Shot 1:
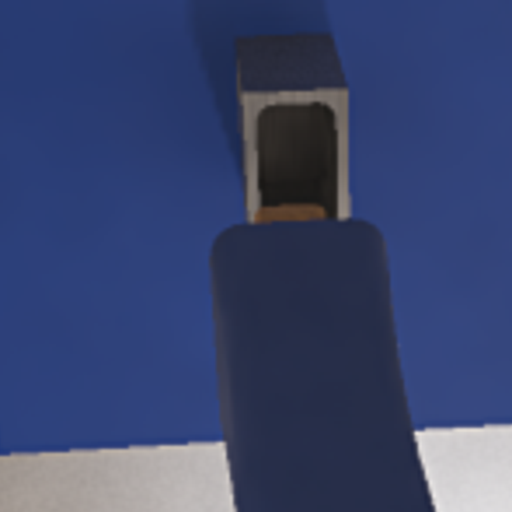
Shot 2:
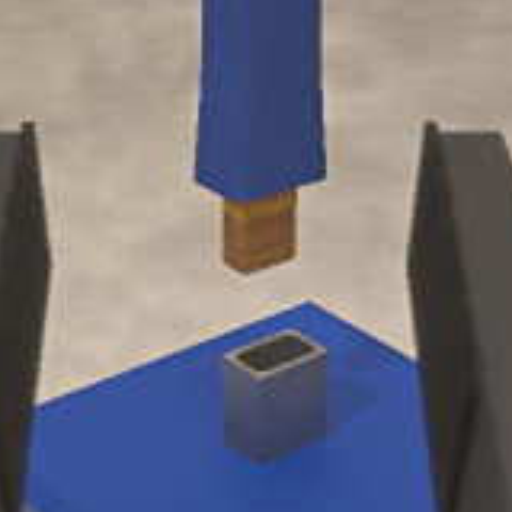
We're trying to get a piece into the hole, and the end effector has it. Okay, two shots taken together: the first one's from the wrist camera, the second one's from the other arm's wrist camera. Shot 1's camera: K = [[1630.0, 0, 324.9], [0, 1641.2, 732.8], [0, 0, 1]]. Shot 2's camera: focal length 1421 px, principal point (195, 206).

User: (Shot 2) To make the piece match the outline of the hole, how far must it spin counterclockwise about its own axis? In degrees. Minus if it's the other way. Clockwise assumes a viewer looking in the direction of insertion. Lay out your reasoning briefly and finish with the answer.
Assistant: Across its tip, its midline runs from (233, 269) to (284, 253)
Matched to the hole, that would run from (233, 269) to (284, 253)
So it's rolled about 0°
=> 0
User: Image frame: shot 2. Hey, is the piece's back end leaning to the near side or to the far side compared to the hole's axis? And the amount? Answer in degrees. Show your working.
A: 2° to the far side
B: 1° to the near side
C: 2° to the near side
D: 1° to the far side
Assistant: If it were straight, the piece would be seen about 64° from end-on
It's seen about 65° from end-on
Its back end leans 65 - 64 = 1° to the far side, so its tip points to the near side
=> D
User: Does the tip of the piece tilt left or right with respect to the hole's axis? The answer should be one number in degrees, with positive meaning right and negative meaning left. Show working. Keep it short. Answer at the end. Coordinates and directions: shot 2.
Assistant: Tip at (259, 261)
50 mm back along its center line: (261, 21)
If it were straight, that would be at (258, 23)
The difference has a component of 3.3 px right
At about 5.29 px/mm, that's 3.3 / 5.29 = 0.6 mm
Its back end leans asin(0.6 / 50) = 1° that way, so its tip points left
=> -1
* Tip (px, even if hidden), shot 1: (291, 267)
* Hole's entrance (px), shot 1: (297, 171)
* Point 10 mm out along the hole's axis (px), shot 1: (304, 204)
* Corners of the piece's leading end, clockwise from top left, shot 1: (254, 208), (323, 204), (325, 324), (260, 327)
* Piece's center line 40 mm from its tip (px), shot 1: (315, 441)
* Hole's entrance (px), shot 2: (275, 352)
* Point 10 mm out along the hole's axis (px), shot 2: (275, 310)
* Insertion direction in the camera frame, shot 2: [0.02, 0.91, 0.41]
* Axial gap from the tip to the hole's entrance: 21.1 mm
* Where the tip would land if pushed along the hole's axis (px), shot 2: (259, 352)
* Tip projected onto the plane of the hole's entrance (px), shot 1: (278, 193)
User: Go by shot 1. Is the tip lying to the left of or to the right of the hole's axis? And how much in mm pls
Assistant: Left, 2.7 mm
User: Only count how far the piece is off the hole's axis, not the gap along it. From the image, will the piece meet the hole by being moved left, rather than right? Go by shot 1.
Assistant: No
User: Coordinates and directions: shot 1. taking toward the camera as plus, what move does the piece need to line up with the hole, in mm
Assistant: +2.1 mm
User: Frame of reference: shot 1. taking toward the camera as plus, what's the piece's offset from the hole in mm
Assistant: -2.1 mm
